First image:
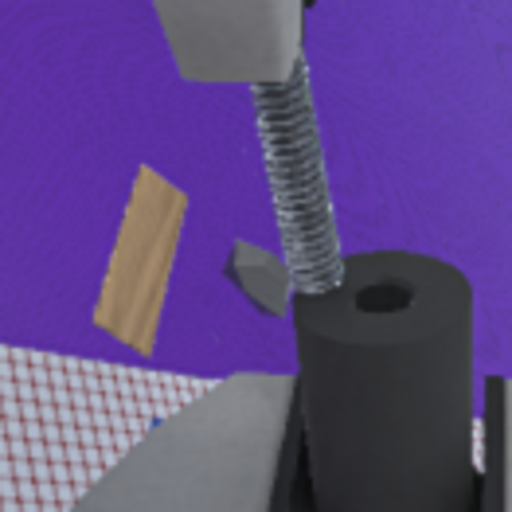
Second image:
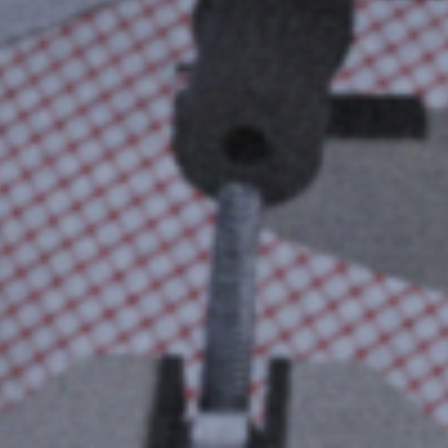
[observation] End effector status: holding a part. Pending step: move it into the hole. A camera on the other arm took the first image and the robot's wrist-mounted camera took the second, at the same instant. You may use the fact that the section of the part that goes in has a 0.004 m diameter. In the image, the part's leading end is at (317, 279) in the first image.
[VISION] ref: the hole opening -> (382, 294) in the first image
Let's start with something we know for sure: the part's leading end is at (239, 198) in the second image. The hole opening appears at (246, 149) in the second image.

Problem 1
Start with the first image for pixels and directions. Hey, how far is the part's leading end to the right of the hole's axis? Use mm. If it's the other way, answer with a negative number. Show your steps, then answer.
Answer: Tip at (317, 279), hole at (382, 294)
Gap along the axis ≈ 0.9 mm
Pushed straight in, it lands at (318, 290)
Its miss has a component of 63.2 px to the left
Scale that way ≈ 14.07 px/mm
Offset = 63.2 / 14.07 = 4.5 mm
Answer: -4.5
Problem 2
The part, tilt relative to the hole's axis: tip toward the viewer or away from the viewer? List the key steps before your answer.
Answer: If it were straight, the part would be seen about 60° from end-on
It's seen about 57° from end-on
Its back end leans 60 - 57 = 3° toward the viewer, so its tip points away from the viewer
Answer: away
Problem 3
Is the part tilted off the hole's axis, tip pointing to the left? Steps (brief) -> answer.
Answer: Tip at (317, 279)
10 mm back along its center line: (293, 155)
If it were straight, that would be at (306, 150)
The difference has a component of 13.9 px to the left
At about 15.03 px/mm, that's 13.9 / 15.03 = 0.9 mm
Its back end leans asin(0.9 / 10) = 5° that way, so its tip points to the right
Answer: no
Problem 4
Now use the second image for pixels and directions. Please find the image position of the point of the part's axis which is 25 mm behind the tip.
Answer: (221, 439)
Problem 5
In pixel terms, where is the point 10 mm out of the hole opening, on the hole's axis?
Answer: (230, 226)
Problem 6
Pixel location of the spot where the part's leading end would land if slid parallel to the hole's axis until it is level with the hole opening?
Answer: (241, 192)
